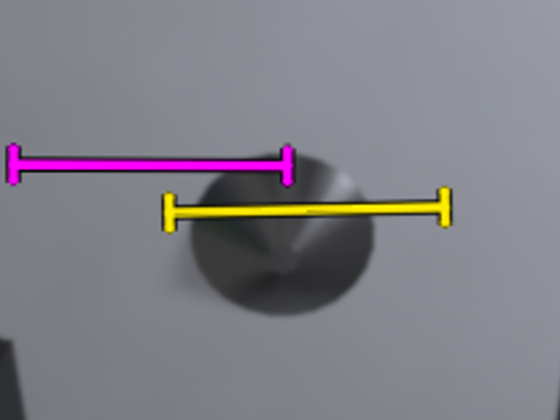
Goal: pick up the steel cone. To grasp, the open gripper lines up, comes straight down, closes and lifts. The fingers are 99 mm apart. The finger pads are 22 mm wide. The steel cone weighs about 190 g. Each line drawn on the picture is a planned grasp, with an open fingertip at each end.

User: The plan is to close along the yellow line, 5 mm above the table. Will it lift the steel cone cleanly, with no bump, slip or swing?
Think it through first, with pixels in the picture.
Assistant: Open fingertips: (169, 212) and (444, 207)
Way in: clear.
The fingers overlap it by 12 mm from their tips.
They meet a corner or a slope.
That's too steep for friction to hold.
Answer: No
